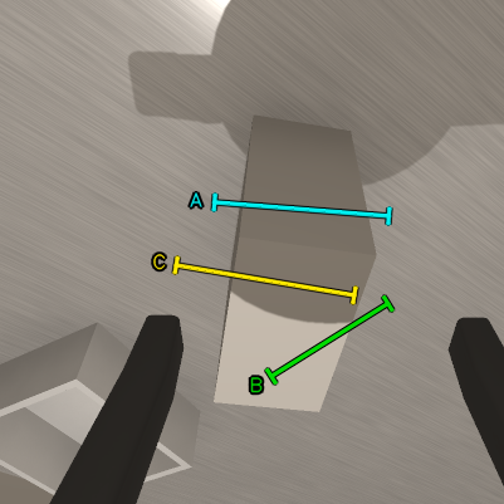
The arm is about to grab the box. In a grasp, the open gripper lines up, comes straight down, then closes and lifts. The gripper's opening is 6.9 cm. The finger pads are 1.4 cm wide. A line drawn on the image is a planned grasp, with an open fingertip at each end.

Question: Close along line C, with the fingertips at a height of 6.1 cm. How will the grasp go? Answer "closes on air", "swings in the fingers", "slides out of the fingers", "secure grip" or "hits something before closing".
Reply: secure grip
